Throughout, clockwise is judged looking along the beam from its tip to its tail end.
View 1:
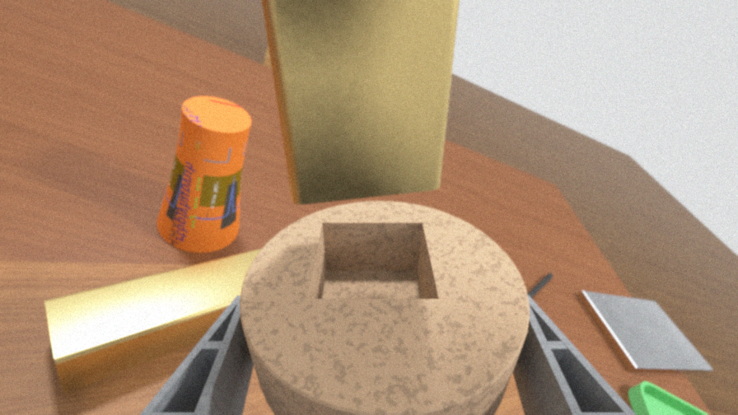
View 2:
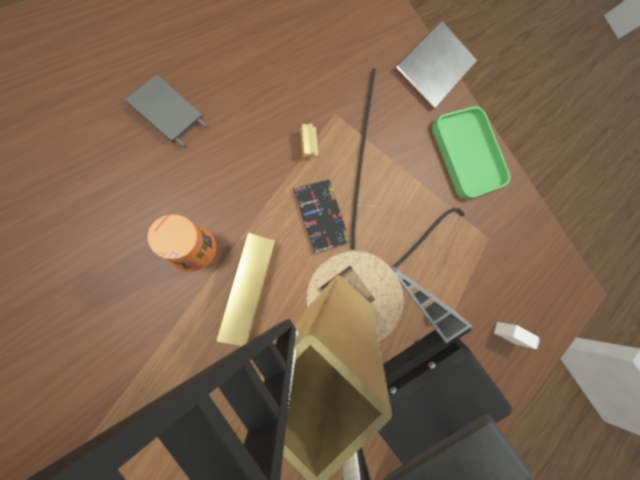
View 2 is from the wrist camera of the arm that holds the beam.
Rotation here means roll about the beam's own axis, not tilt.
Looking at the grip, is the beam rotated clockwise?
Yes
